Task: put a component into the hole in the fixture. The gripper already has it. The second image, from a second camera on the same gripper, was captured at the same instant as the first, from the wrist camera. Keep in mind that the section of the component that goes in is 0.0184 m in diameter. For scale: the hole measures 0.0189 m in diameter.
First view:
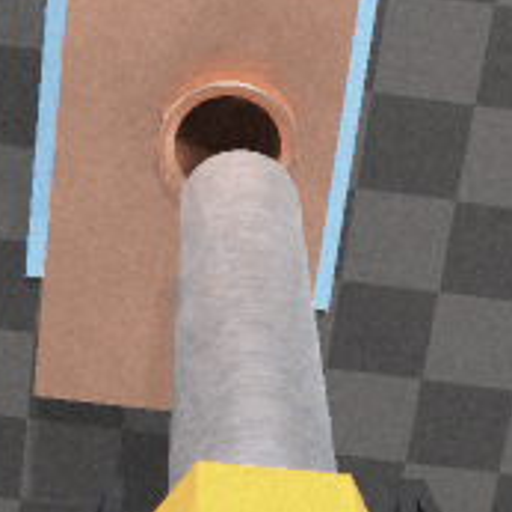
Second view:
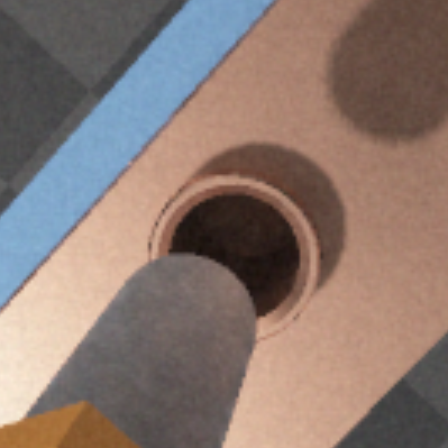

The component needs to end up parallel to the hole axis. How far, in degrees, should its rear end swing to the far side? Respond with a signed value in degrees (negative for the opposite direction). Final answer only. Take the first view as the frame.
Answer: 0
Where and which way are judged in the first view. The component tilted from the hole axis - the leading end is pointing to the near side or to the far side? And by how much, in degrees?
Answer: 0 deg
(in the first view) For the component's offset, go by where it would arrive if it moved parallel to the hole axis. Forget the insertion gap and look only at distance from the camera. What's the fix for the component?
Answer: Move it away from the camera.
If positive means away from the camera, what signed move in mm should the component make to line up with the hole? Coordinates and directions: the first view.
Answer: +3.7 mm
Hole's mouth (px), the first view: (227, 149)
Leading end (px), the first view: (239, 206)
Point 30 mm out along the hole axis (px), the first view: (223, 217)
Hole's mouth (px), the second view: (233, 261)
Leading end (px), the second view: (183, 326)
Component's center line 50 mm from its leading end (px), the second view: (128, 434)
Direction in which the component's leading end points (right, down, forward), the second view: [0.08, -0.27, 0.96]
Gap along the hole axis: 33.9 mm
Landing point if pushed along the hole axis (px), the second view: (204, 270)
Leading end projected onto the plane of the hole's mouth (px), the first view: (242, 130)
